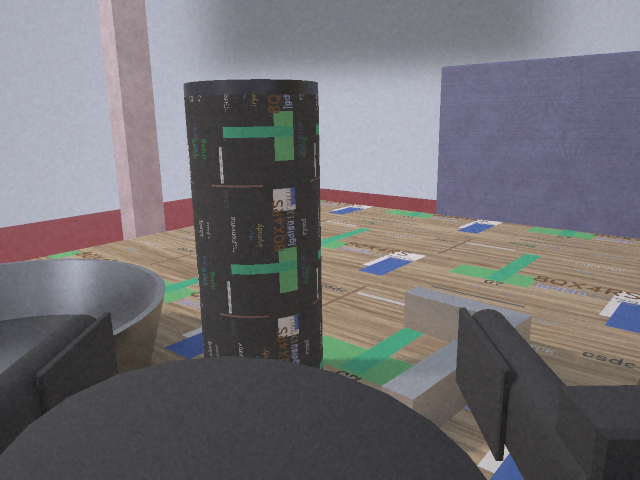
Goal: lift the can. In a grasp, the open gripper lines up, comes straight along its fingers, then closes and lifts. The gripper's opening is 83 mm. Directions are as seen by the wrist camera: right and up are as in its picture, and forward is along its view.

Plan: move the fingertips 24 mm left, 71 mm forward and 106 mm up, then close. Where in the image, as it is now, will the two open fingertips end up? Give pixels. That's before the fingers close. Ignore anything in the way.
(128, 31) and (344, 27)

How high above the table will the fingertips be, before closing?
154 mm

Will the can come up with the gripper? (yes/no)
no

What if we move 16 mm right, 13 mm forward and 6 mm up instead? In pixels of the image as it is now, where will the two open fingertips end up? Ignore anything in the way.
(195, 316) and (505, 312)

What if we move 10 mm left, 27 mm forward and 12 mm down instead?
(117, 369) and (397, 365)

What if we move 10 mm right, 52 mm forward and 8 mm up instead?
(205, 293) and (446, 289)

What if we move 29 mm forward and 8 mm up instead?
(153, 302) and (430, 299)

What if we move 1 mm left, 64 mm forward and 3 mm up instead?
(182, 304) and (406, 301)

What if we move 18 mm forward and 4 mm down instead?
(141, 350) and (439, 346)

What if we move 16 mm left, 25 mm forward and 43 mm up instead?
(95, 183) and (378, 179)

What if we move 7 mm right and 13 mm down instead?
(144, 401) and (486, 397)
